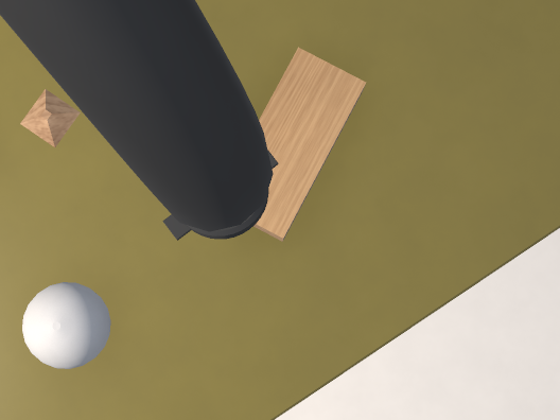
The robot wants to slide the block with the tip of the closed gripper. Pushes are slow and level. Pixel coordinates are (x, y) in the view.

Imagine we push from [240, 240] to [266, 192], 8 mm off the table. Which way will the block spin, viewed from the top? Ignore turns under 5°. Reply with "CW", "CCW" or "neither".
neither
